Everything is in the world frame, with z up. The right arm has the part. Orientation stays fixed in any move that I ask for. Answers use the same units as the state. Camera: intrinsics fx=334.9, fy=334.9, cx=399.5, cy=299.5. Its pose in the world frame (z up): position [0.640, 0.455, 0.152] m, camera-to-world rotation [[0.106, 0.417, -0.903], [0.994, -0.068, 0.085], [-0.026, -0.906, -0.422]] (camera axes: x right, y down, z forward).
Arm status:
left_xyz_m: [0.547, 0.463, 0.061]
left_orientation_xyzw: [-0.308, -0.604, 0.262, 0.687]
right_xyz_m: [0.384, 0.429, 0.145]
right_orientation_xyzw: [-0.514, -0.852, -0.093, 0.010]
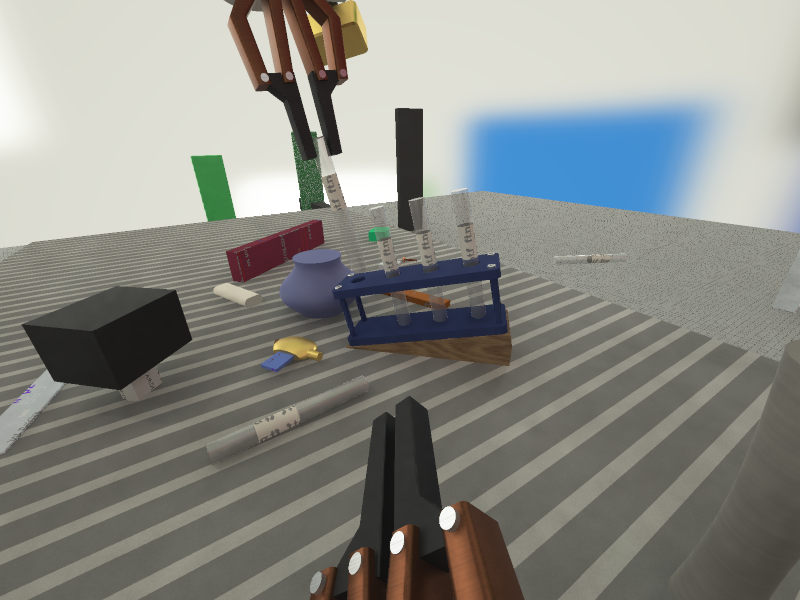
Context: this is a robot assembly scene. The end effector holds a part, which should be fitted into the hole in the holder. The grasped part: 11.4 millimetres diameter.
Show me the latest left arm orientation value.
[-0.308, -0.604, 0.262, 0.687]
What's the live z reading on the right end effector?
0.145
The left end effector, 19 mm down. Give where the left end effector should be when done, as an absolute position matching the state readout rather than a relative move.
[0.547, 0.463, 0.042]
